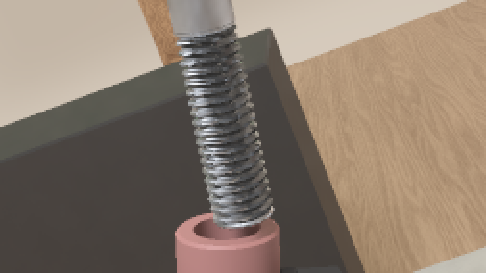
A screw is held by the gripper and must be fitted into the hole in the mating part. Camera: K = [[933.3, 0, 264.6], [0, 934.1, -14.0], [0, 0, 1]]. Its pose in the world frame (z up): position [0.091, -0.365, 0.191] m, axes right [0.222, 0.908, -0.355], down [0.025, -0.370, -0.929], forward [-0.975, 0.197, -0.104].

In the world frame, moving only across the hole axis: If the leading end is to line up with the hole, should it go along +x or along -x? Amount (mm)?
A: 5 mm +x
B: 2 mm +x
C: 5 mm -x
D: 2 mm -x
D

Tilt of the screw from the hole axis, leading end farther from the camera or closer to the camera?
farther

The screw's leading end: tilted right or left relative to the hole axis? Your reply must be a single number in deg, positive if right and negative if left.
9

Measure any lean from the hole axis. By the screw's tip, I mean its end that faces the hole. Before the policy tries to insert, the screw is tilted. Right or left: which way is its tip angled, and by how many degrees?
Right, 9 degrees

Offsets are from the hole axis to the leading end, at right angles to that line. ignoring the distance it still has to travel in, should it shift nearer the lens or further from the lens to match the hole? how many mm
further from the lens, 2 mm

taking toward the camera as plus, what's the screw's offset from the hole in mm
+2 mm

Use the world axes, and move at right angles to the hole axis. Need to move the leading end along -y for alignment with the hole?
yes

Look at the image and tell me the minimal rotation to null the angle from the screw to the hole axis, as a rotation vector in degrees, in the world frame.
[-10, -1, 1]

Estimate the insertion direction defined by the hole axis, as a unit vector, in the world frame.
[-0.06, -0.32, -0.95]

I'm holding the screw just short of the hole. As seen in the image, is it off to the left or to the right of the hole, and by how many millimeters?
To the right, 2 mm

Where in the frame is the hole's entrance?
(227, 227)

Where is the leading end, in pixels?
(244, 216)

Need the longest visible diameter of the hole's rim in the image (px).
68

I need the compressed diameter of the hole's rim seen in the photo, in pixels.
24

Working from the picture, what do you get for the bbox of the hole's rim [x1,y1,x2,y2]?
[193, 216, 261, 240]

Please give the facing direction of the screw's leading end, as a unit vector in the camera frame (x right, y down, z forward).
[0.19, 0.97, 0.15]

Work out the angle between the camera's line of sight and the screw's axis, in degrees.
68

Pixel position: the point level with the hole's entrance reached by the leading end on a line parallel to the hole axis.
(244, 231)
